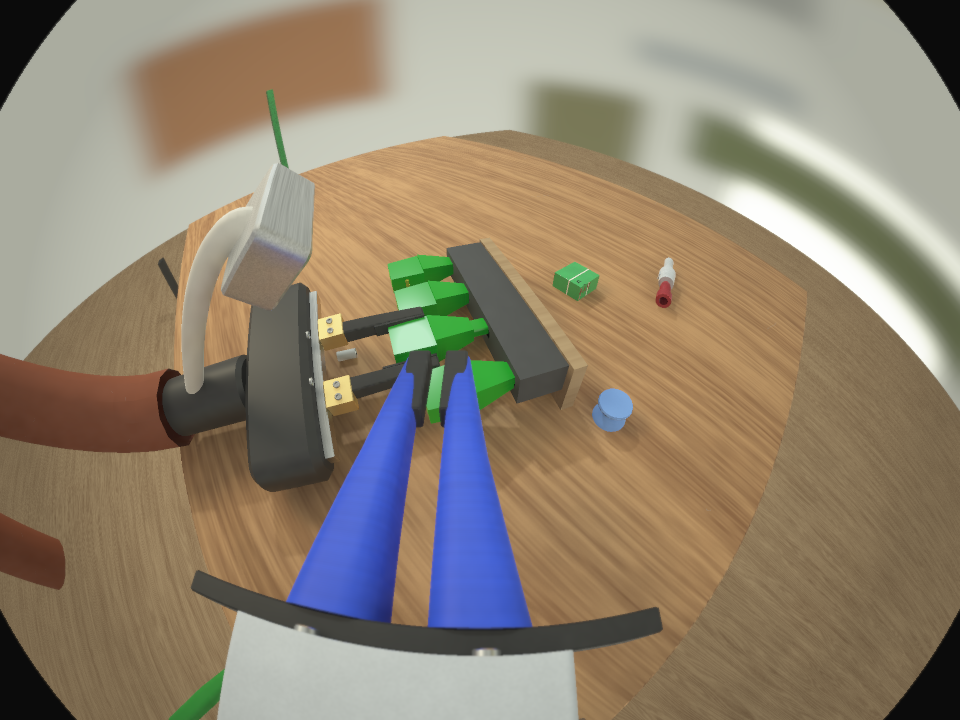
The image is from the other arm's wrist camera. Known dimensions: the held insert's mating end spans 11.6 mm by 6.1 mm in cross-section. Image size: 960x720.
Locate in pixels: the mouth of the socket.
(485, 328)
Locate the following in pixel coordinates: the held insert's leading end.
(485, 325)
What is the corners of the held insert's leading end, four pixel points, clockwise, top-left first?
(482, 317), (488, 327), (488, 334), (482, 323)
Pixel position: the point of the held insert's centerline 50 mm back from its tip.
(411, 343)
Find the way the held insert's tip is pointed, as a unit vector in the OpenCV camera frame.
[0.94, -0.25, 0.23]
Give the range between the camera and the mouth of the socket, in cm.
22.4 cm
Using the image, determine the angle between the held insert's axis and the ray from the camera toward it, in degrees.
75 degrees
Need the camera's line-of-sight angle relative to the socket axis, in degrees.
75 degrees
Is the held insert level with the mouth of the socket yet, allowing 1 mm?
Yes
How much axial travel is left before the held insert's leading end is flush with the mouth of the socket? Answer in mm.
0 mm
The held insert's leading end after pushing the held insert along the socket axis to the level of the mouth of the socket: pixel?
(485, 325)
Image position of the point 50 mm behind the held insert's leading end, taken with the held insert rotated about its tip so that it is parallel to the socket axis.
(411, 343)
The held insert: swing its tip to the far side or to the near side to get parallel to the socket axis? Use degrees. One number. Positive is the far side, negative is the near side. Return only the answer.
0
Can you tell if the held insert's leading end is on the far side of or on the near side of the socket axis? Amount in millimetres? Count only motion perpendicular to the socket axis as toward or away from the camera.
Hard to tell from this view: probably between 10 mm to the near side and 1 mm to the far side. I'd look again from closer, or from another side.
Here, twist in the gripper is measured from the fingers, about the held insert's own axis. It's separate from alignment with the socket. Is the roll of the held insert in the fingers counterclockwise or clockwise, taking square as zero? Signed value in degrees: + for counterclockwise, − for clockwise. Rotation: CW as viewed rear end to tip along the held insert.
13
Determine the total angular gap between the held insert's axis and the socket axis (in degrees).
0 degrees
